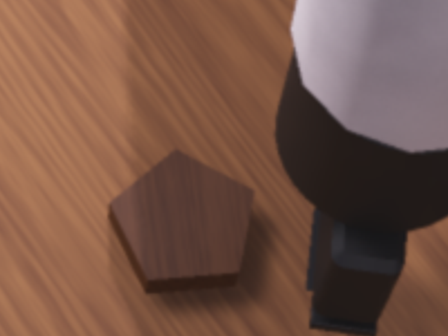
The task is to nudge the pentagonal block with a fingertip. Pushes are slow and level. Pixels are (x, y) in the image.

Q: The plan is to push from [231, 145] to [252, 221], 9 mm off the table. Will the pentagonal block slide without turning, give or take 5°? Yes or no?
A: No
